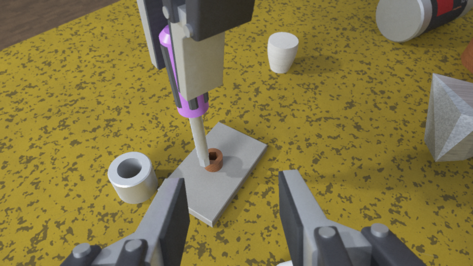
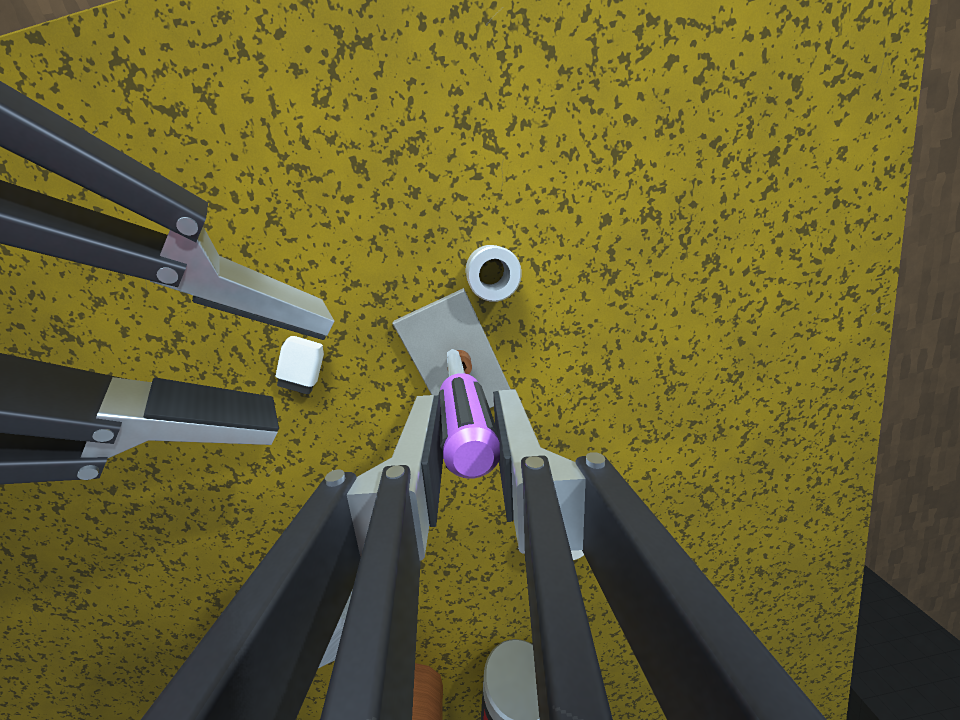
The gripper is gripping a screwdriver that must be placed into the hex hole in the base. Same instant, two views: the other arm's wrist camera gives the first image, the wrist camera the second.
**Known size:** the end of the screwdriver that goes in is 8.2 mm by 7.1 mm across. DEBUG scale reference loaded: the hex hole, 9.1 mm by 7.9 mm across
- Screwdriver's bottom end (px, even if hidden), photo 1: (204, 163)
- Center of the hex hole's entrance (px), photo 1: (212, 156)
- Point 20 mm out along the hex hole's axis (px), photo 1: (211, 139)
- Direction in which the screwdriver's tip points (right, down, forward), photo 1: [0.05, 0.67, 0.74]
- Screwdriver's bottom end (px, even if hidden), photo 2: (452, 354)
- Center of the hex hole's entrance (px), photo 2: (459, 367)
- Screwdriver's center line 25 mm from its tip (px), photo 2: (455, 368)
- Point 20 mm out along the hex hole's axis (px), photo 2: (460, 379)
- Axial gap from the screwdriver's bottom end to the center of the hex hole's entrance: 2.2 mm
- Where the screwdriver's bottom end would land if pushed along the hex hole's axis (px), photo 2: (452, 353)
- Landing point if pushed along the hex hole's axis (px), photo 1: (205, 165)

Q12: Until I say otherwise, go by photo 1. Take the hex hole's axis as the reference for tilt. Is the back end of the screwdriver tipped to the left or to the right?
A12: left

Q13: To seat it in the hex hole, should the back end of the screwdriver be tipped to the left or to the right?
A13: right

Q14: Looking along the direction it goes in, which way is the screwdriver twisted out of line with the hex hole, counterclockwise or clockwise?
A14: It's twisted 20° clockwise out of line.

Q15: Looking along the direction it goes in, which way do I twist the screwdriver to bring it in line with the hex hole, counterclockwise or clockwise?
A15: Twist it 20° counterclockwise.

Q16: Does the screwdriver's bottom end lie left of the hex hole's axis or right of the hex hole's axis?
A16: Left

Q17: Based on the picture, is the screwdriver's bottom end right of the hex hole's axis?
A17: No

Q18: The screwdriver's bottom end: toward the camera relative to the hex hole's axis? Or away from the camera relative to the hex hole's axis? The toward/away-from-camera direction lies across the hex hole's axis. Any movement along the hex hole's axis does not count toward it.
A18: Toward

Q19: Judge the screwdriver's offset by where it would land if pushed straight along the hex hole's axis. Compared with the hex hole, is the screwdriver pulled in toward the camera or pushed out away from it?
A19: Pulled in

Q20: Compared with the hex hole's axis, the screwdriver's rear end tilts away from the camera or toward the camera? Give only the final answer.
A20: Away

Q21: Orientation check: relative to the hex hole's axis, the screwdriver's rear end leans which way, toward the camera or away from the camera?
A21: Away
